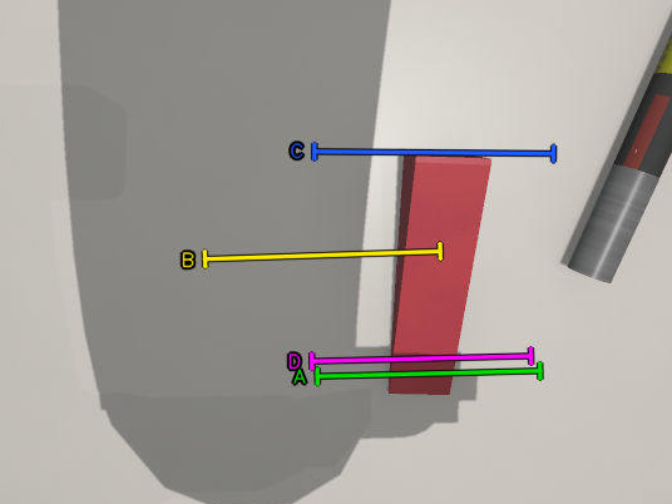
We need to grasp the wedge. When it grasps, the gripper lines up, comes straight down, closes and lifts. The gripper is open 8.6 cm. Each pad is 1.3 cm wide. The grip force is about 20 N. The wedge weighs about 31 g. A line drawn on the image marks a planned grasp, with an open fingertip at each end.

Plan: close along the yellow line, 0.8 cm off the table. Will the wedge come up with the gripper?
No.
